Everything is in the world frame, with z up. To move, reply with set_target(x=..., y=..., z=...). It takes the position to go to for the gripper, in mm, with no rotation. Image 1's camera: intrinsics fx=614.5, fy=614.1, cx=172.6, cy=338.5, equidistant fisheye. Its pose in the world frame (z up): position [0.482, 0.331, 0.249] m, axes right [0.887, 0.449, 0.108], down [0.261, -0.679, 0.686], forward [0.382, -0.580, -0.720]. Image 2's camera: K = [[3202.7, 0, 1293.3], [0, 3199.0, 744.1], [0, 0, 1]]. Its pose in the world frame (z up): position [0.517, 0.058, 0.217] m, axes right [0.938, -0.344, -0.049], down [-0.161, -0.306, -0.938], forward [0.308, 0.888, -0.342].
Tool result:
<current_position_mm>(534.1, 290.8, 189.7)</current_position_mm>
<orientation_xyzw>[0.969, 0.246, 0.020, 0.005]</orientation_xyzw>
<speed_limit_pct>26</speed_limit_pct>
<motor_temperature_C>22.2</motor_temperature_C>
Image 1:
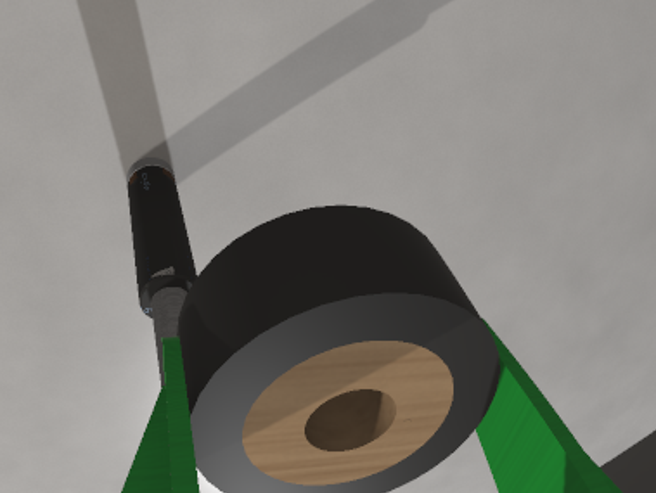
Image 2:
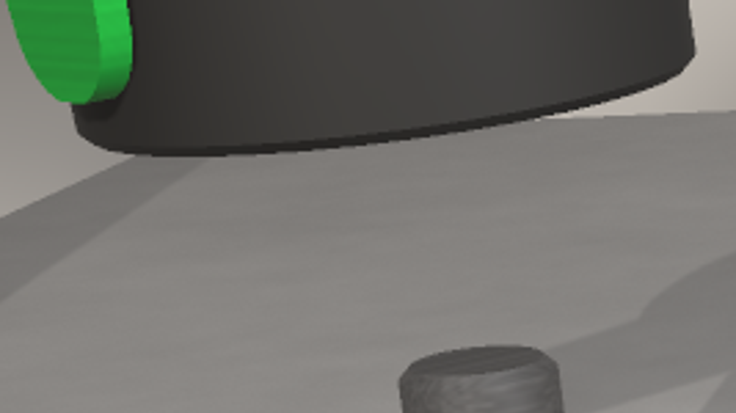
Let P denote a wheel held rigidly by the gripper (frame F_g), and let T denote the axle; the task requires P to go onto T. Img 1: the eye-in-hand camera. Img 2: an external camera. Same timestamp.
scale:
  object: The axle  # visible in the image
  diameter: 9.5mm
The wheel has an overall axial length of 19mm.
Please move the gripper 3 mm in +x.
set_target(x=537.1, y=290.8, z=189.7)
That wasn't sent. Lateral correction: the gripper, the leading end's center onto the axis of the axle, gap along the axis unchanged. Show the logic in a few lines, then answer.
Now at (534.1, 290.8, 189.7)
Move by (-0.2, -37.3, 0.0)
x: 534.1 - 0.2 = 533.9
y: 290.8 - 37.3 = 253.5
z: 189.7 + 0.0 = 189.7
Final answer: set_target(x=533.9, y=253.5, z=189.7)
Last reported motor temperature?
22.2 C
